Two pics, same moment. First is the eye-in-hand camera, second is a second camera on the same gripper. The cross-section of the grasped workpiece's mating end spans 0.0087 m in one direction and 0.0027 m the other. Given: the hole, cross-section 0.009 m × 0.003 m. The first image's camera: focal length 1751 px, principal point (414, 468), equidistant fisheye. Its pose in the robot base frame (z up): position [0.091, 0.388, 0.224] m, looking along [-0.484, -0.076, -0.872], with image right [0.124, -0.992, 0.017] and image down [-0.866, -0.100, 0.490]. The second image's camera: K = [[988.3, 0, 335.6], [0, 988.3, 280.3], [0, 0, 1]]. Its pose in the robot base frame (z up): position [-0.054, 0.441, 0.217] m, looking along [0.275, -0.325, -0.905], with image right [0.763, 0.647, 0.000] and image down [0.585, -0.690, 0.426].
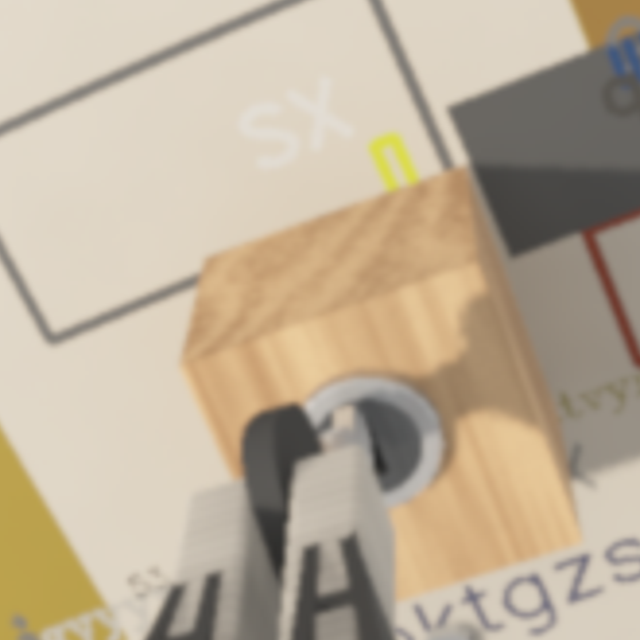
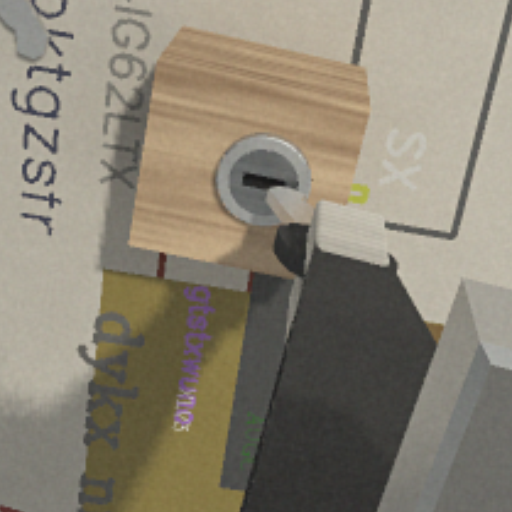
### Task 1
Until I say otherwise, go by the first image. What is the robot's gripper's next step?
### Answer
Tilt the grasped workpiece's tail end 11° right and 15° farther from the camera, pivoting on its leading end. Roll it 2° counterclockwise, as seen from its tail end. Shift the grasped workpiece 1.4 mm right and 4.2 mm farther from the camera. Then push it straight in.
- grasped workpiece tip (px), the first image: (357, 430)
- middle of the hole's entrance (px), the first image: (367, 448)
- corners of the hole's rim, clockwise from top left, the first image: (345, 423), (366, 416), (390, 472), (369, 479)
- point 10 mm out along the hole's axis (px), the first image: (367, 485)
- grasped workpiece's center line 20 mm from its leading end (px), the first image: (324, 468)
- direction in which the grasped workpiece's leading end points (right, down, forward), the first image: [0.16, -0.24, 0.96]
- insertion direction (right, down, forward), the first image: [-0.02, -0.49, 0.87]
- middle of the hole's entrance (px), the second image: (263, 182)
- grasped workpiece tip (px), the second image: (283, 193)
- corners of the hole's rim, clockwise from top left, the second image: (243, 171), (285, 180), (282, 193), (241, 184)
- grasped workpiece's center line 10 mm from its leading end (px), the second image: (296, 209)
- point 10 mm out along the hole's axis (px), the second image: (260, 199)
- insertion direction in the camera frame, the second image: [0.00, -0.43, 0.90]
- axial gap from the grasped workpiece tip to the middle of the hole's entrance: 3.0 mm
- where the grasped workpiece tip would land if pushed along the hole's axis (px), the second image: (283, 188)
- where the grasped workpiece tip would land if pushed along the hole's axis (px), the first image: (357, 419)
